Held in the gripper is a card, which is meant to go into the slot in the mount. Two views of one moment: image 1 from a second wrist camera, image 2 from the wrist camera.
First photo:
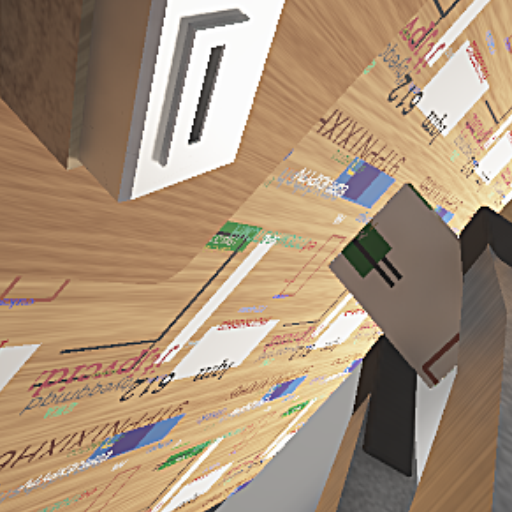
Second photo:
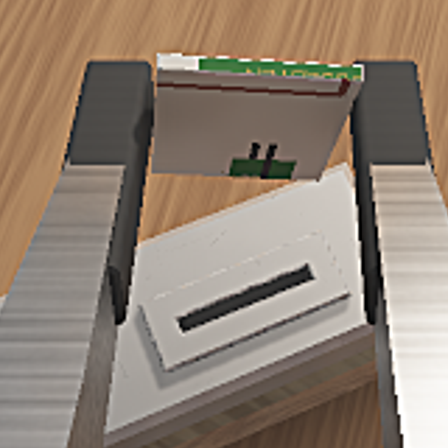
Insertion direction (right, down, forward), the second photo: [-0.04, 0.43, 0.90]
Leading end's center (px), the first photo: [367, 224]
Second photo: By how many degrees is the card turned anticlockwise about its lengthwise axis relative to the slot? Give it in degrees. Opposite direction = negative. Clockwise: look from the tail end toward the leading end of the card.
-23
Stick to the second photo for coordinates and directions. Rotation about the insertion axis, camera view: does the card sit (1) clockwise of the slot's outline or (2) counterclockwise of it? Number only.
1
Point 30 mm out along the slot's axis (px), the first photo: [306, 198]
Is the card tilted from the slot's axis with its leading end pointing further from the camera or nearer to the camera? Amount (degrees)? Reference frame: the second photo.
0°
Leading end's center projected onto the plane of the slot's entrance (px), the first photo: [233, 93]
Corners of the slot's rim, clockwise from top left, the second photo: [176, 318], [307, 264], [313, 278], [182, 332]
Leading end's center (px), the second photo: [235, 170]
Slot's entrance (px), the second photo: [245, 298]
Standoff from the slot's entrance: 40.4 mm
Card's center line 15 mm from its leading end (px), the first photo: [416, 282]
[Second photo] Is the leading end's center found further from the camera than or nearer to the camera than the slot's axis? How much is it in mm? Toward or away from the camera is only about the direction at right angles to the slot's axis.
7.2 mm further
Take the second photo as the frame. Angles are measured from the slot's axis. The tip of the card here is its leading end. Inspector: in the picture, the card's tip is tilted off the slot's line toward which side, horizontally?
Left
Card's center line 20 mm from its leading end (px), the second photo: [250, 111]
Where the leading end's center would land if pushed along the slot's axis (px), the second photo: [235, 257]
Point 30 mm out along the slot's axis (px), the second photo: [247, 243]
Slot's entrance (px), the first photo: [205, 97]
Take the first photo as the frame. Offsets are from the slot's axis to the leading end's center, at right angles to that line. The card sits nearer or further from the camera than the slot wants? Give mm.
Further, 6.0 mm.
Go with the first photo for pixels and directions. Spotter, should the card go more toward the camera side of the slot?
Yes
